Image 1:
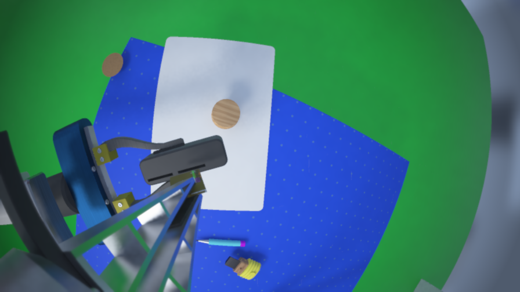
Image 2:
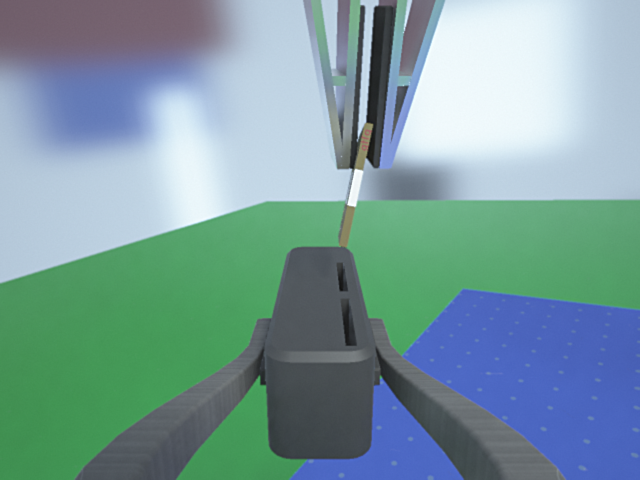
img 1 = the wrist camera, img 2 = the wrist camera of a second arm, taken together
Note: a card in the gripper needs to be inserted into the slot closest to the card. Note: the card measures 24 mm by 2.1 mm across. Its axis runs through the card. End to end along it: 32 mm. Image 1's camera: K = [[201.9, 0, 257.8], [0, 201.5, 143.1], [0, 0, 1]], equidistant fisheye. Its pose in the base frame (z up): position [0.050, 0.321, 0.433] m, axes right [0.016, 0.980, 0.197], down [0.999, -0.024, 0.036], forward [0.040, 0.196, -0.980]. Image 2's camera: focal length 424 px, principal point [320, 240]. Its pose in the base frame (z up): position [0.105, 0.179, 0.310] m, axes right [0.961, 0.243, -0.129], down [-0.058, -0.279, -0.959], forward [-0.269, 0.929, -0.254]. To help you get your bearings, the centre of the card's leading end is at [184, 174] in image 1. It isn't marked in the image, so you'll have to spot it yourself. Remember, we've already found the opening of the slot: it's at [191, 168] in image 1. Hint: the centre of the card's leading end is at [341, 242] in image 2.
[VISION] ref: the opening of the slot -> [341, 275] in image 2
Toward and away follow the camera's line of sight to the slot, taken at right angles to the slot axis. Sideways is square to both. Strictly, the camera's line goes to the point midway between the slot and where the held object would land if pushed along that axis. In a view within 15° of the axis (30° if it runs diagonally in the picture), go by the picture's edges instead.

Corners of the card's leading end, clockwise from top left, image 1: [169, 177], [198, 168], [199, 171], [170, 179]
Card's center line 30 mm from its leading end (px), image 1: [188, 194]
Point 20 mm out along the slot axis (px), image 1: [188, 176]
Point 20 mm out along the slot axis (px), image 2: [342, 211]
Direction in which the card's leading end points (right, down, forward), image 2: [-0.20, 0.97, 0.11]
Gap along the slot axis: 12 mm
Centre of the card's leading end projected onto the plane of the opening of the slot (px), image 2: [341, 280]
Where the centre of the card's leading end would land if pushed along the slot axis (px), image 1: [186, 169]

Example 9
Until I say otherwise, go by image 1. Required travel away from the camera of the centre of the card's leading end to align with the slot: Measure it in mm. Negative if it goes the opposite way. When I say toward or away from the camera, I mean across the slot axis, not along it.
-2

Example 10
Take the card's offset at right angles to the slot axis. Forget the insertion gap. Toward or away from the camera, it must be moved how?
Toward the camera

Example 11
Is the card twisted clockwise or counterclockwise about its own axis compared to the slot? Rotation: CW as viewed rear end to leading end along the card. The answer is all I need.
Clockwise

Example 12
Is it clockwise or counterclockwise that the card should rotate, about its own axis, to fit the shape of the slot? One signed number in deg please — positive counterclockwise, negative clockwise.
2.7

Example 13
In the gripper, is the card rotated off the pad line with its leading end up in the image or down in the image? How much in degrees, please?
Up, 13.4°

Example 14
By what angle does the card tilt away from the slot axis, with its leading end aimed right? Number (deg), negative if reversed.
-14.7

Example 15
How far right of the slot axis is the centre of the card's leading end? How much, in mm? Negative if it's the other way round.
-3

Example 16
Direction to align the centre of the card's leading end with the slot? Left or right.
Right

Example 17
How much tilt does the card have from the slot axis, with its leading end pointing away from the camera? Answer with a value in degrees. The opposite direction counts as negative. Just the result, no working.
-2.6

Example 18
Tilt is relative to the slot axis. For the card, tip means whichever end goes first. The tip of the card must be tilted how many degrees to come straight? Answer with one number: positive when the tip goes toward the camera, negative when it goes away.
-2.6°

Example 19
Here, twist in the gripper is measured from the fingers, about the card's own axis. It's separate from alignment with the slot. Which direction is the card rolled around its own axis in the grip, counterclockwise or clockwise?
Clockwise
